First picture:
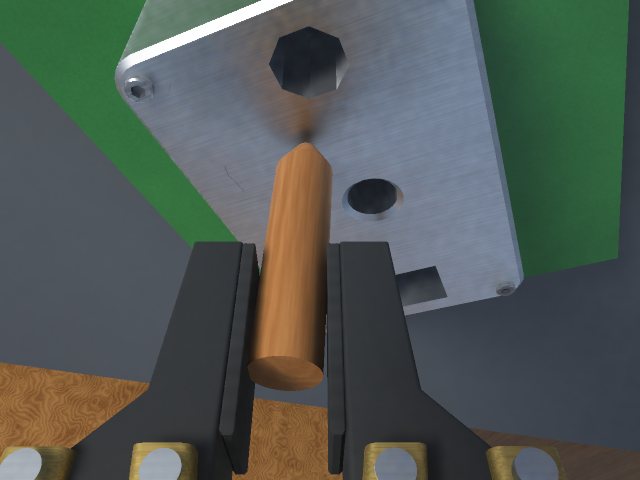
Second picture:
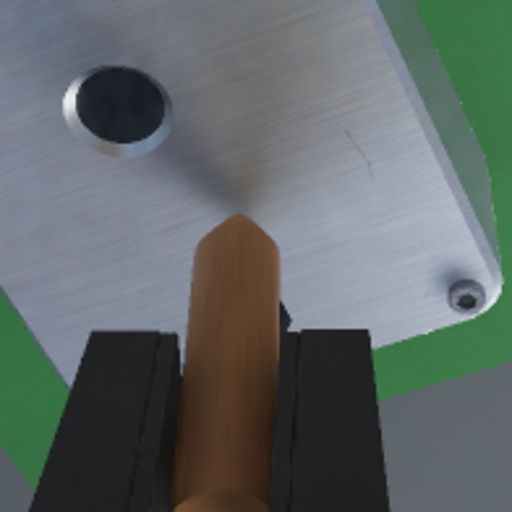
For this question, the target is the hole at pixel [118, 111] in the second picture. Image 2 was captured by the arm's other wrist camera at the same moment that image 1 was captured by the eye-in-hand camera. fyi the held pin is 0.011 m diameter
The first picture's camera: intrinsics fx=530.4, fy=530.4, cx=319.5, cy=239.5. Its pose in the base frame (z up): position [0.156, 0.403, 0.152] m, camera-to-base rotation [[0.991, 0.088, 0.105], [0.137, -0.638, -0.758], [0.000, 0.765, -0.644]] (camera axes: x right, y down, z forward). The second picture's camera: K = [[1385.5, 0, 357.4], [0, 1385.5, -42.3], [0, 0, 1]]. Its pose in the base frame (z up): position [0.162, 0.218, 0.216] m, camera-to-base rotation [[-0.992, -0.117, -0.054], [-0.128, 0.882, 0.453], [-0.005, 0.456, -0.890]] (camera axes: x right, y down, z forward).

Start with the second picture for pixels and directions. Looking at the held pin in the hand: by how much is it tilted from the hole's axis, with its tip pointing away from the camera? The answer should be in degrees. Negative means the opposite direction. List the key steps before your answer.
If it were straight, the held pin would be seen about 38° from end-on
It's seen about 38° from end-on
Its back end leans 38 - 38 = 0°
Answer: 0
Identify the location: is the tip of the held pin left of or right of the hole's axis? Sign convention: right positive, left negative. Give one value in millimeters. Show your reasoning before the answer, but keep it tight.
Tip at [239, 226], hole at [118, 111]
Gap along the axis ≈ 2.1 mm
Pushed straight in, it lands at [240, 216]
Its miss has a component of 139.9 px right
Scale that way ≈ 7.75 px/mm
Offset = 139.9 / 7.75 = 18.1 mm
Answer: 18.1
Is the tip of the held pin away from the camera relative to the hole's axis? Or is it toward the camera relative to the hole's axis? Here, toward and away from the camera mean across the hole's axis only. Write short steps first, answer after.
The second picture: tip at [239, 226], hole at [118, 111]
The first picture: tip at [306, 150], hole at [372, 200]
Let g be the gap along the axis, d the offset away from the second picture's camera, and s the offset to the right in the second picture
s ≈ 18.0 mm
In the second picture it looks 10.4 mm out along the axis: 0.57 g + 0.82 d - 0.07 s = 10.4
In the first picture it looks -11.3 mm out along the axis: 0.72 g - 0.65 d - 0.25 s = -11.3
Solving: g = 2.1 mm, d = 12.8 mm
Answer: away
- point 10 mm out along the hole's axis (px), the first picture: [375, 234]
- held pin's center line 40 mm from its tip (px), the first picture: [289, 323]
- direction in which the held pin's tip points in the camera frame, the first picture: [0.05, -0.77, 0.64]
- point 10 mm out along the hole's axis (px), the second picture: [105, 157]
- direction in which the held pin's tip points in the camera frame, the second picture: [-0.04, -0.45, 0.89]
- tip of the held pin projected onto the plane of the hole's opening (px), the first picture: [306, 143]
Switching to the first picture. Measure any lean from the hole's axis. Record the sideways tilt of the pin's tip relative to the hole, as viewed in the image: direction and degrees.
Right, 3°
